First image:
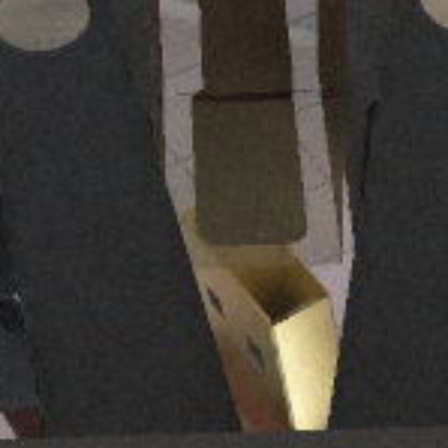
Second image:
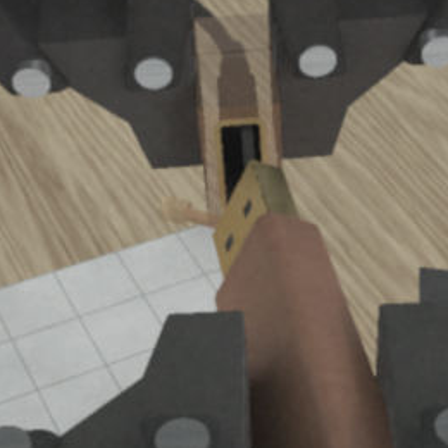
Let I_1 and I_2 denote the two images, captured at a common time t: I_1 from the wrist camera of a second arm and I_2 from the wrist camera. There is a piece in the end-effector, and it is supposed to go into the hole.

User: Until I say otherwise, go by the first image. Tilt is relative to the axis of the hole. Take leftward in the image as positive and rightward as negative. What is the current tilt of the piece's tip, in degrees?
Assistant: 8°
